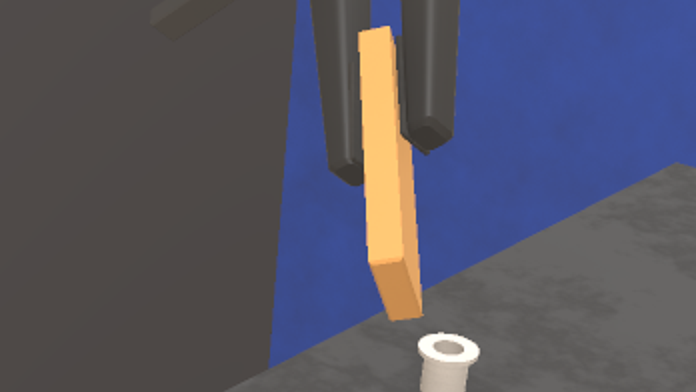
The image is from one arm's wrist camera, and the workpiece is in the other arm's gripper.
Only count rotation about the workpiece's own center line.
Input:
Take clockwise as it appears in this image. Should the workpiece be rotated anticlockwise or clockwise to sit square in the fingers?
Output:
Anticlockwise
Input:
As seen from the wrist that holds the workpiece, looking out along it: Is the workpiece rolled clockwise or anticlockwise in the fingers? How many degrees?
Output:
26° anticlockwise
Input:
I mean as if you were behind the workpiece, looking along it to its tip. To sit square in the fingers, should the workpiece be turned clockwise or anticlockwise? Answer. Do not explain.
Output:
Clockwise
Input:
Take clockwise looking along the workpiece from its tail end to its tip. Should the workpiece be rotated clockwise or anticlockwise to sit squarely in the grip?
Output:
Clockwise
